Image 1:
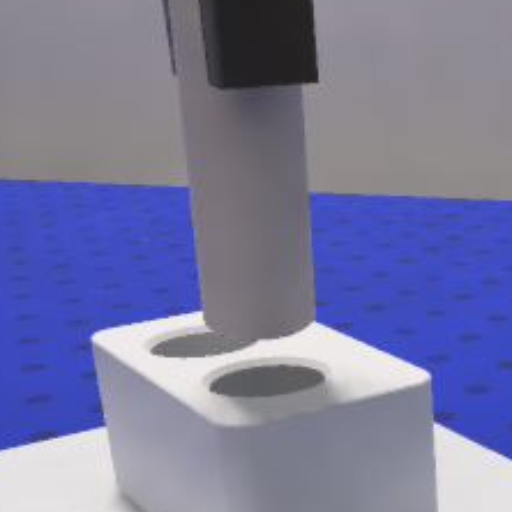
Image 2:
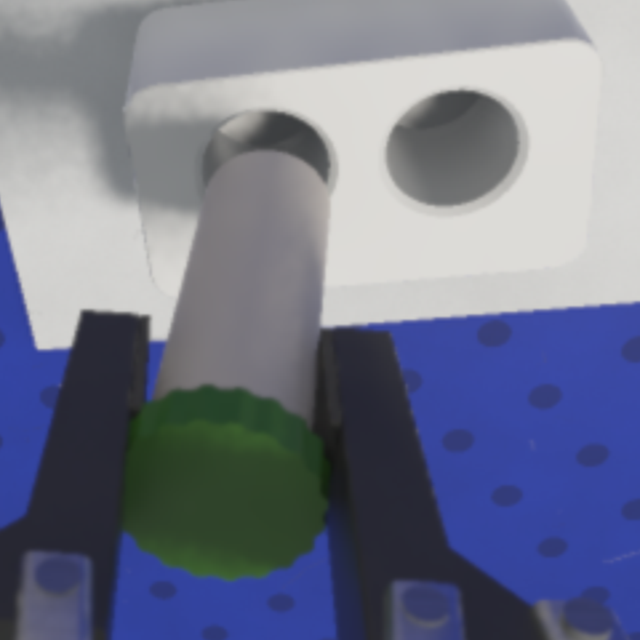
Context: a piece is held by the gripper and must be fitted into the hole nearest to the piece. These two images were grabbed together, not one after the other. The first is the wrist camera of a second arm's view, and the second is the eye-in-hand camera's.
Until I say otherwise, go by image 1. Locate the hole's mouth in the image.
(266, 375)
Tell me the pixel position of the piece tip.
(260, 321)
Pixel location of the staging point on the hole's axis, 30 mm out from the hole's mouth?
(248, 214)
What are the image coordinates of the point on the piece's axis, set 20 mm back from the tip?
(251, 214)
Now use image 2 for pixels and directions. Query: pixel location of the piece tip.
(267, 203)
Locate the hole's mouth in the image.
(265, 172)
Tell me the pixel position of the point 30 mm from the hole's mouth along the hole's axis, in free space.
(270, 271)
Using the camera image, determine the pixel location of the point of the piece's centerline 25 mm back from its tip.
(252, 290)
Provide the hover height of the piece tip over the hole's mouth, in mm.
10.4
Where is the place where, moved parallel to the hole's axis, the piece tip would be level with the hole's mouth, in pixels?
(265, 172)
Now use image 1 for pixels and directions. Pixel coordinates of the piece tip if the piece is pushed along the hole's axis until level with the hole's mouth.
(266, 375)
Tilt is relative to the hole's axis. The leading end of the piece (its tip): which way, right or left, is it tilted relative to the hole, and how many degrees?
Left, 1.6°
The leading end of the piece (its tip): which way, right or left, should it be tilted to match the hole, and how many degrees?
Right, 1.6°
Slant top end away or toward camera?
away
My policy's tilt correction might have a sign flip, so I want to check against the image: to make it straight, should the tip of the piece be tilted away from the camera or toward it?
The tip should be tilted toward the camera.
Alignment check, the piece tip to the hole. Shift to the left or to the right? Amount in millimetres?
0.0 mm
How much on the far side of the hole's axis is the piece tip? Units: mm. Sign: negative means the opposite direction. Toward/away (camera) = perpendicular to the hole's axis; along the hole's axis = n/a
0.0
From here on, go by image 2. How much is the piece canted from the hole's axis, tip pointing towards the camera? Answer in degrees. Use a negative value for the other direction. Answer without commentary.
-0.7
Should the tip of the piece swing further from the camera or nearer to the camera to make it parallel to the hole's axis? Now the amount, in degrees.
0.7 degrees nearer
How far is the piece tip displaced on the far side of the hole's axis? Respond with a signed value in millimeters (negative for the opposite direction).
-0.1
